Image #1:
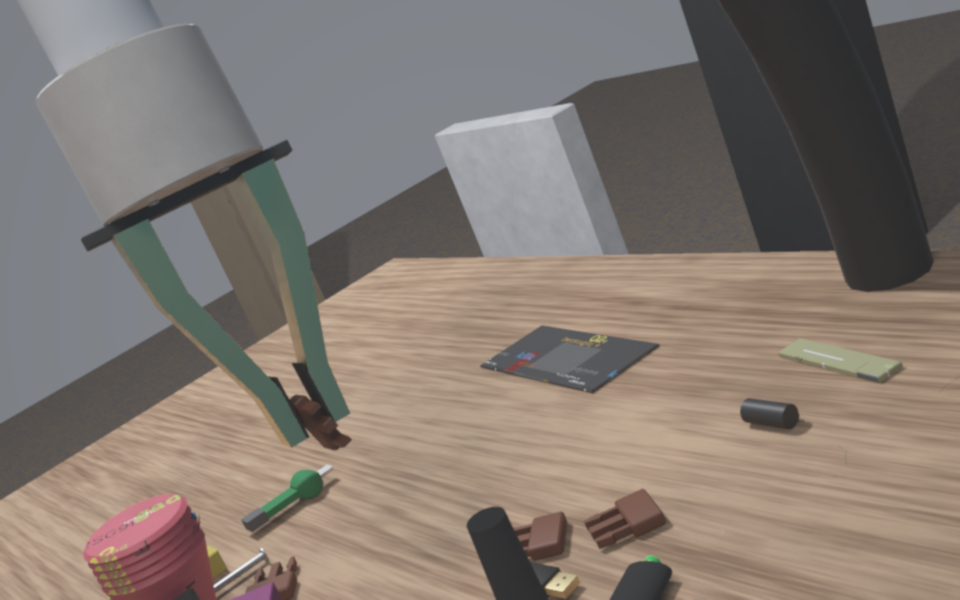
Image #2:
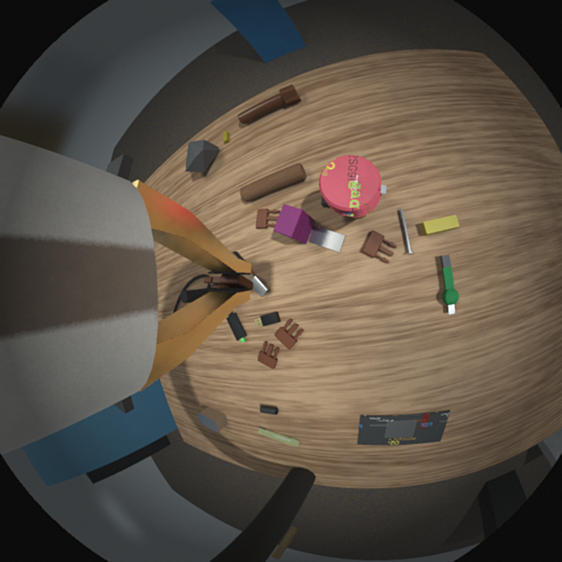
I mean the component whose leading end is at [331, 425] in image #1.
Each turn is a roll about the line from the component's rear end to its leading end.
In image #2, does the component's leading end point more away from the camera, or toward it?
away

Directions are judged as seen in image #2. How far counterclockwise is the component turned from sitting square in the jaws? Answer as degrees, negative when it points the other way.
-15

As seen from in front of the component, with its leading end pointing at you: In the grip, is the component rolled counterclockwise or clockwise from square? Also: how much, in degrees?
counterclockwise, 15°
